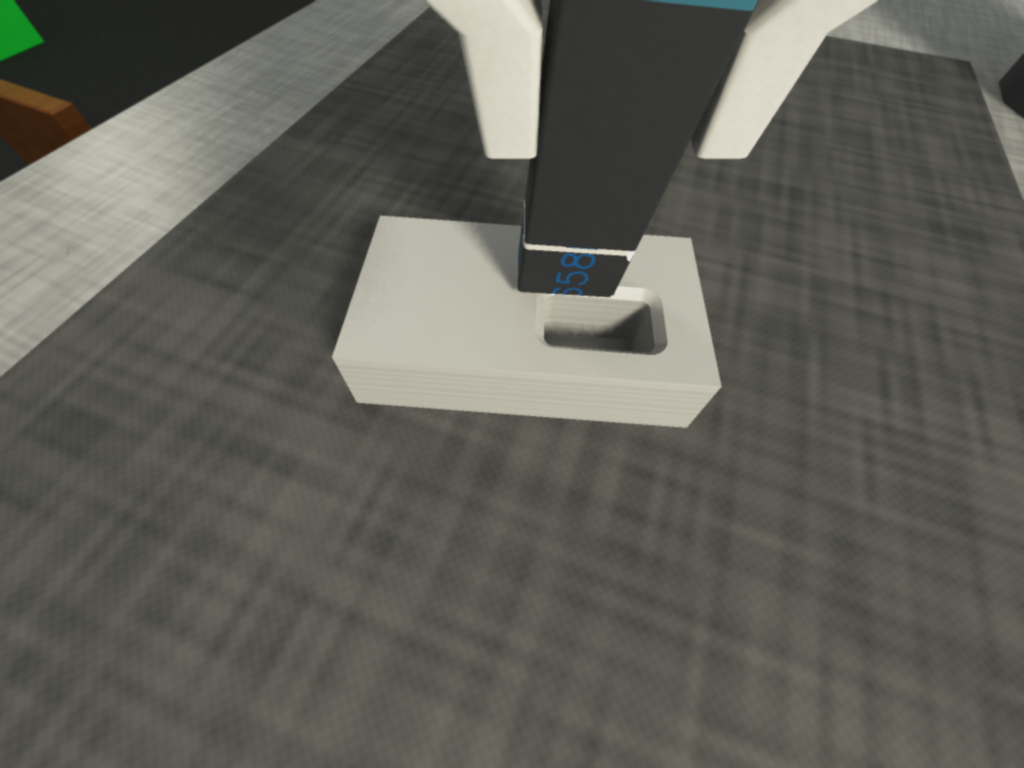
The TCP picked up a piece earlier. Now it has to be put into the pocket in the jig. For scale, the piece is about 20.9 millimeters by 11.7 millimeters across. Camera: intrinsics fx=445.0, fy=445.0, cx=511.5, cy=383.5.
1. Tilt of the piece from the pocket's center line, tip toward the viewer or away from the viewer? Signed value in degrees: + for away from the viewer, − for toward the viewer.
7.6
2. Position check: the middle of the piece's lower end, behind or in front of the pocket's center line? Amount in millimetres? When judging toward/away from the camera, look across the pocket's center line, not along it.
7.8 mm behind
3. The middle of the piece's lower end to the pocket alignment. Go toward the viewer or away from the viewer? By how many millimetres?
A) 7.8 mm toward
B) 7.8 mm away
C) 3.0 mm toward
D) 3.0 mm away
A
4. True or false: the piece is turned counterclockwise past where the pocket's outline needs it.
True
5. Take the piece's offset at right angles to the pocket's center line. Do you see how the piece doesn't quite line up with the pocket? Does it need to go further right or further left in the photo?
It needs to go further right.
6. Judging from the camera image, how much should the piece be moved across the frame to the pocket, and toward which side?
9.5 mm toward the right
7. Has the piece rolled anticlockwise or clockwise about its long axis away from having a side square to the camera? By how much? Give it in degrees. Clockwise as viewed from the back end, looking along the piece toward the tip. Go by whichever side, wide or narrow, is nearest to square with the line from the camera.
14.7° anticlockwise
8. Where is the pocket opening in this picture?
(600, 316)
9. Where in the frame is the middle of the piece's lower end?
(565, 272)
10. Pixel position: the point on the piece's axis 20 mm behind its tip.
(585, 203)
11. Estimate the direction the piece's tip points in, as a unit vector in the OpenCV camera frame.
[-0.07, 0.39, 0.92]
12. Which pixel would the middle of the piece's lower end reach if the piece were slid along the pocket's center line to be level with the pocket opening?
(563, 281)
